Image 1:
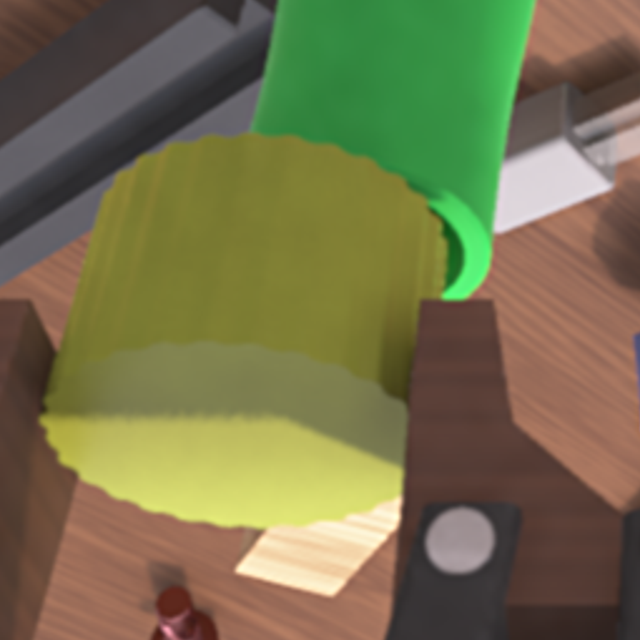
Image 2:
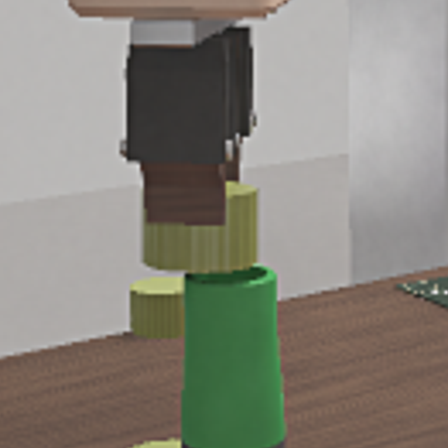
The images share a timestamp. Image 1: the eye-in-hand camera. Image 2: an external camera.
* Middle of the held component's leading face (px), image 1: (275, 241)
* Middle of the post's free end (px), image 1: (357, 248)
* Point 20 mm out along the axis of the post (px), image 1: (319, 435)
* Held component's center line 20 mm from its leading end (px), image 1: (237, 442)
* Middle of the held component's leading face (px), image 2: (200, 261)
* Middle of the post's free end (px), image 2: (229, 273)
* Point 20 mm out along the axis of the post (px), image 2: (228, 202)
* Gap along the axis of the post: 4.9 mm
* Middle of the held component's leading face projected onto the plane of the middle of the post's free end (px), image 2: (200, 278)
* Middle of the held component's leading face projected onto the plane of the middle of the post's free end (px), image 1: (285, 199)
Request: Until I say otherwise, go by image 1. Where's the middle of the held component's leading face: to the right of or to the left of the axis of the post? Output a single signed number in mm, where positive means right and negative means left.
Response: -7.6
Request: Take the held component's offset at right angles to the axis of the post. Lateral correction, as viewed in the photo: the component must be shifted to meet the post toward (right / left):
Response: Right
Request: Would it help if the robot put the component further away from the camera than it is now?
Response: Yes
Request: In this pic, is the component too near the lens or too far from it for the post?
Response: Too near
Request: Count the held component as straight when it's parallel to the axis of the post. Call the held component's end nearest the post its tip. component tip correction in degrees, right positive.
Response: 3.0
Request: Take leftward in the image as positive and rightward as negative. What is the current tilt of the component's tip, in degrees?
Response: 3.0°
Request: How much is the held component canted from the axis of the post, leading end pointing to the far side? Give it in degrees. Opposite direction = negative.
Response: -0.4
